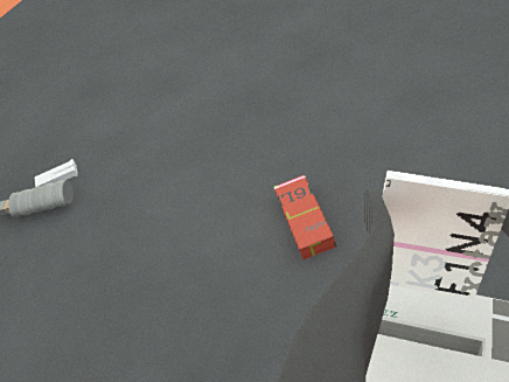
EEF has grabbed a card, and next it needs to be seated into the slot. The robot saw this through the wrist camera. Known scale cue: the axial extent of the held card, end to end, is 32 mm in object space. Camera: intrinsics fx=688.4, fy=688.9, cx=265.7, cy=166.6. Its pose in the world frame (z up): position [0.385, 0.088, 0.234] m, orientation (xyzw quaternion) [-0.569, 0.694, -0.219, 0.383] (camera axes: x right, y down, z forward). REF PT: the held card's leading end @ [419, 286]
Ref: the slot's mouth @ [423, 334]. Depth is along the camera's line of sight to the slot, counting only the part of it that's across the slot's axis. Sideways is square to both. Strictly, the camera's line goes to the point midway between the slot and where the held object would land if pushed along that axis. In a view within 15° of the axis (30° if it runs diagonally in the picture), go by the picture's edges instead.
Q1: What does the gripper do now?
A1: Tilt the card's rear end 2.1 deg to the left, pivoting on its leading end. Twist it 3.8 deg clockwise, as seen from its rear end. Shift the card 3.3 mm to the right and 5.8 mm toward the viewer. Then slide it straight in.
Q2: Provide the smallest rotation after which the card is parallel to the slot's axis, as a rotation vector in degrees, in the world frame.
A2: [-1, 2, 1]
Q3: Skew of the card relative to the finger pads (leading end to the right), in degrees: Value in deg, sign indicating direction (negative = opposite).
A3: -2.3
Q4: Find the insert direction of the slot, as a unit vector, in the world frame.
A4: [0.03, 0.29, -0.96]
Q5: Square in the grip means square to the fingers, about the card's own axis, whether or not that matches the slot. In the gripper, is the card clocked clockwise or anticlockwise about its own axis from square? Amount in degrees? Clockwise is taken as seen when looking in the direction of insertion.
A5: 8.2 deg clockwise
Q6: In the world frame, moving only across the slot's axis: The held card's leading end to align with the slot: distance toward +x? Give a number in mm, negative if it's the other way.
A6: -6.6
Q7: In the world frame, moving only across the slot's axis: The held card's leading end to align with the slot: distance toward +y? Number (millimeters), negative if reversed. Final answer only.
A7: -0.7
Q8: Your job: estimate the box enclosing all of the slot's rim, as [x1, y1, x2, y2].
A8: [364, 314, 483, 355]
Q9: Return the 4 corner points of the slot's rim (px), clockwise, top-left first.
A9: [367, 314], [483, 339], [482, 355], [364, 329]
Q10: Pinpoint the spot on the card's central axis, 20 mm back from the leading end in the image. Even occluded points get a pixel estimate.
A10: [437, 225]
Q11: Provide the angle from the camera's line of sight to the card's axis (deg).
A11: 40.6
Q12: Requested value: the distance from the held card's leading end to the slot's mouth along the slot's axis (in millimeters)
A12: 8.6
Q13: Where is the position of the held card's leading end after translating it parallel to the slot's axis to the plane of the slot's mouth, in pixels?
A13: [413, 311]
